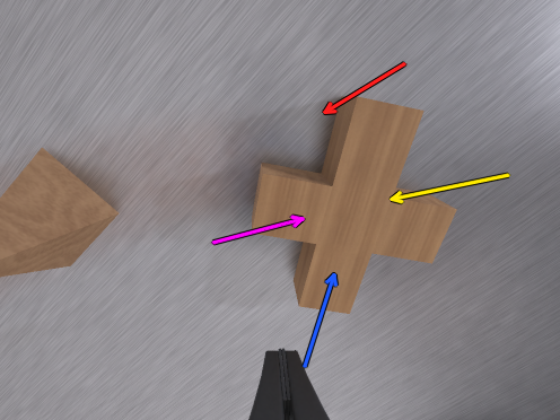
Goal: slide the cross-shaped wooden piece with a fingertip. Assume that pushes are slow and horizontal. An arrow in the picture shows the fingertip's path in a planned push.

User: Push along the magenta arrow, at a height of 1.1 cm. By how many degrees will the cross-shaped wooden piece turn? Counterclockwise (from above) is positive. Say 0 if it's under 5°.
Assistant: -11
